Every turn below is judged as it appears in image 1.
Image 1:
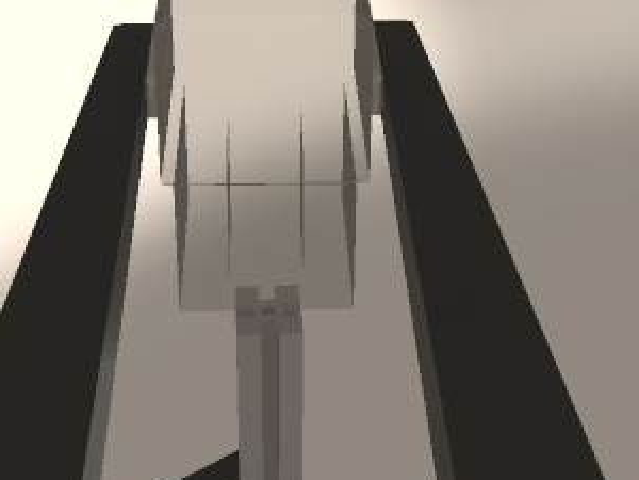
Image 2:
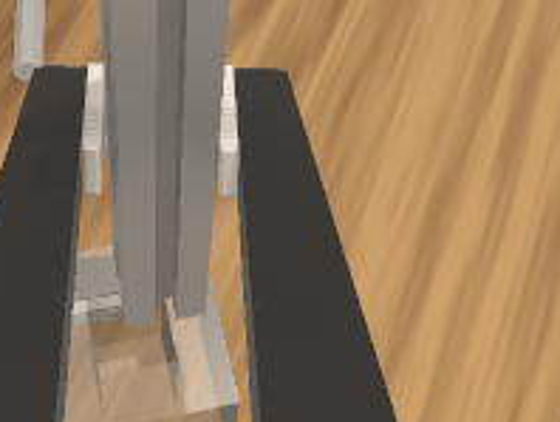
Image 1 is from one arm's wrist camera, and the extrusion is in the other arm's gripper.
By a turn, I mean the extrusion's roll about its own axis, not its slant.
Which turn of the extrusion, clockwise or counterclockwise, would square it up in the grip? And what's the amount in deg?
10 deg counterclockwise
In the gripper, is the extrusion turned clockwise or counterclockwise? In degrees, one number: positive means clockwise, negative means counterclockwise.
10
